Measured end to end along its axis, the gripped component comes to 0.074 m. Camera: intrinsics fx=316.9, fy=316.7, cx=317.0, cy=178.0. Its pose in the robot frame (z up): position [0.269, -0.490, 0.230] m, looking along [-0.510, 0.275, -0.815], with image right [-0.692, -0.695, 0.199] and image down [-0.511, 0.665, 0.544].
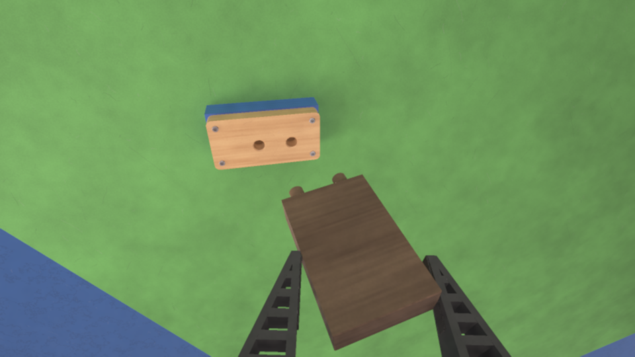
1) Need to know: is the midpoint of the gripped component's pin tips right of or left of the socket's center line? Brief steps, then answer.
Leading end at x=317, y=183, socket at x=275, y=144
Gap along the axis ≈ 71.6 mm
Pushed straight in, it lands at x=296, y=126
Its miss has a component of 24.9 px right
Scale that way ≈ 1.42 px/mm
Offset = 24.9 / 1.42 = 17.5 mm
Answer: Right
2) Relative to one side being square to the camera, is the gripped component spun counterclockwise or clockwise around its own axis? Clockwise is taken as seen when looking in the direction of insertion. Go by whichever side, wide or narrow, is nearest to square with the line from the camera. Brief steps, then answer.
Across its leading end, its midline runs from x=289, y=192 to x=344, y=175
Square to the camera, that would run from x=291, y=197 to x=343, y=170
So it's rolled about 14° clockwise
Answer: Clockwise
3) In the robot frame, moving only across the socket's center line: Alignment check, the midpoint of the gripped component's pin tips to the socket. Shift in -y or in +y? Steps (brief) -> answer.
Move right ≈ -17.5 mm, along [-0.56, -0.83, 0.00]
Move away from the camera ≈ 8.9 mm, along [-0.83, 0.56, 0.00]
y: -17.5 × -0.83 + 8.9 × 0.56 = 19.5 mm
Answer: +y
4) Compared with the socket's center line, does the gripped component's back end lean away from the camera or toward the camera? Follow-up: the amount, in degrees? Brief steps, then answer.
Leading end at x=317, y=183
50 mm back along its center line: x=358, y=265
If it were straight, that would be at x=342, y=256
The difference has a component of 15.2 px away from the camera
At about 1.67 px/mm, that's 15.2 / 1.67 = 9.1 mm
Its back end leans asin(9.1 / 50) = 10° that way, so its leading end points toward the camera
Answer: Away, 10°
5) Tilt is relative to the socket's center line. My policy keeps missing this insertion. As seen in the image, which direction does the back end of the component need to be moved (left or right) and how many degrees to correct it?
Left, 7 degrees
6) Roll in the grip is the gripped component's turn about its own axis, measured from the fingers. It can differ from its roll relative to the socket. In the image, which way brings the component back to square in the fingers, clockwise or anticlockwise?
clockwise
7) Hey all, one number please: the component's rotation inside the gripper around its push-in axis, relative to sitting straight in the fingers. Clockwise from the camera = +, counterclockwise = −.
-8°
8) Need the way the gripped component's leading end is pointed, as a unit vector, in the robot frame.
[0.22, -0.01, -0.98]
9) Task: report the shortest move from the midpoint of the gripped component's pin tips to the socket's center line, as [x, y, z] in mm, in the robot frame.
[2.4, 19.5, 0.0]
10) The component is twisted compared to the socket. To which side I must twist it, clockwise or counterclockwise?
Clockwise
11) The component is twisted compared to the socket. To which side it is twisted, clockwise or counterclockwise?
Counterclockwise
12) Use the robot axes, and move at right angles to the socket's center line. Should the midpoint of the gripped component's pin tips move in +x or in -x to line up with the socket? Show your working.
Move right ≈ -17.5 mm, along [-0.56, -0.83, 0.00]
Move away from the camera ≈ 8.9 mm, along [-0.83, 0.56, 0.00]
x: -17.5 × -0.56 + 8.9 × -0.83 = 2.4 mm
Answer: +x
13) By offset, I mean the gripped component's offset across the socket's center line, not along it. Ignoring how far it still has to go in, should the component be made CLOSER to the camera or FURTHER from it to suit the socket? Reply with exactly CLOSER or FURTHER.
FURTHER
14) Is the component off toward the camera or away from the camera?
toward the camera
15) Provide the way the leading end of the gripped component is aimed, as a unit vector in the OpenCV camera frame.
[-0.34, -0.65, 0.68]
